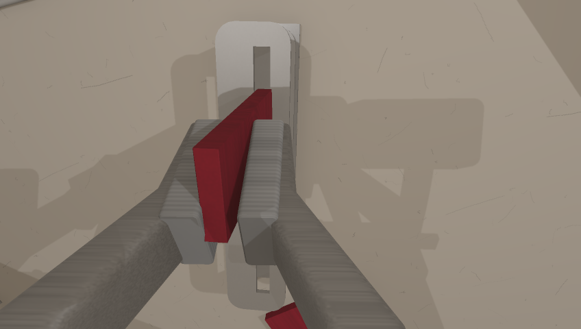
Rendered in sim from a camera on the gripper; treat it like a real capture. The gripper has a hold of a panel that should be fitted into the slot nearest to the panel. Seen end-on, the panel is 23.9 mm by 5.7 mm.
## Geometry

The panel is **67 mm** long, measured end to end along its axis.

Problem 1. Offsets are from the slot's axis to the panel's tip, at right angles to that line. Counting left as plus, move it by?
2.3 mm

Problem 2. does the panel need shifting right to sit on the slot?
no

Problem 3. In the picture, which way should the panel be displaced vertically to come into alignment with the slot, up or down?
Up

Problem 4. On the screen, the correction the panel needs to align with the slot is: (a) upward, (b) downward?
(a) upward

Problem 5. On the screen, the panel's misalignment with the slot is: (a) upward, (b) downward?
(b) downward

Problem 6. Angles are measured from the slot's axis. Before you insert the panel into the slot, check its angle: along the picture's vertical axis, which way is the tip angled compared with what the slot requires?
Up

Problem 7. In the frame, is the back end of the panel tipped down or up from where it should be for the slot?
down

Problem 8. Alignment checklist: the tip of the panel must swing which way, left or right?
left

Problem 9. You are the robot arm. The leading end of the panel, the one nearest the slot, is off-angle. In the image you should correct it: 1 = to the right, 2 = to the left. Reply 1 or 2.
2
